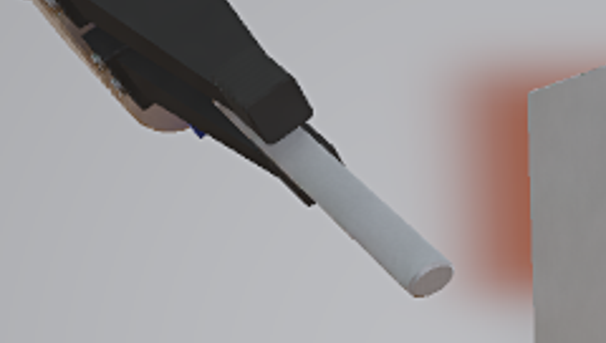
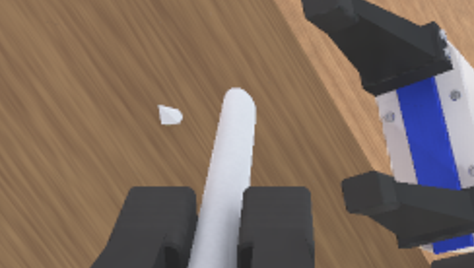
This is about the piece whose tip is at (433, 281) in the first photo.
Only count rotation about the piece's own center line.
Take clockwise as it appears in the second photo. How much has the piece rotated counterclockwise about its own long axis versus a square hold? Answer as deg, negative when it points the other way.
+17

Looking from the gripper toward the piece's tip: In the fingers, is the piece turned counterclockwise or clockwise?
Counterclockwise

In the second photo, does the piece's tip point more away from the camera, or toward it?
Away

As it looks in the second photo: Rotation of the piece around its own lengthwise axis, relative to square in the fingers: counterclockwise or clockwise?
Counterclockwise
